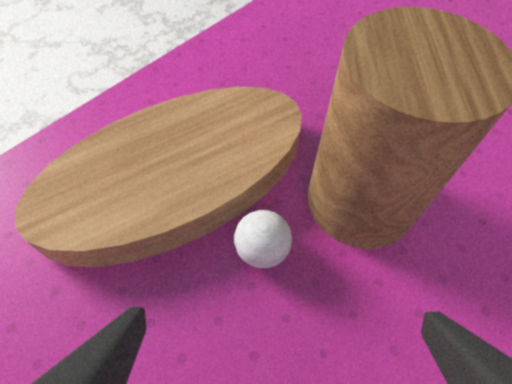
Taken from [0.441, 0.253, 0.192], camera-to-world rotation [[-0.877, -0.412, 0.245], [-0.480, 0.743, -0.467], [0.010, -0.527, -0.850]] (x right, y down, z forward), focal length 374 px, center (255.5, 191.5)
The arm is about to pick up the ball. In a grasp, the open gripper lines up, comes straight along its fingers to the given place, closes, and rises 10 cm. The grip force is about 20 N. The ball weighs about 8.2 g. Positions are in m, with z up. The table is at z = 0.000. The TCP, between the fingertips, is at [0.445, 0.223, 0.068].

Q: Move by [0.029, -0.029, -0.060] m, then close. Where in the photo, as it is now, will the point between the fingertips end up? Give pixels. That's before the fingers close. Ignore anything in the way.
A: [250, 269]

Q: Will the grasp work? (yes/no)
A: no

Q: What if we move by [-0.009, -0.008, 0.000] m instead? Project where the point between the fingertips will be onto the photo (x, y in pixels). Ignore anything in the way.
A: [319, 313]

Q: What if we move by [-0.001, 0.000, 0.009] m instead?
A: [287, 315]
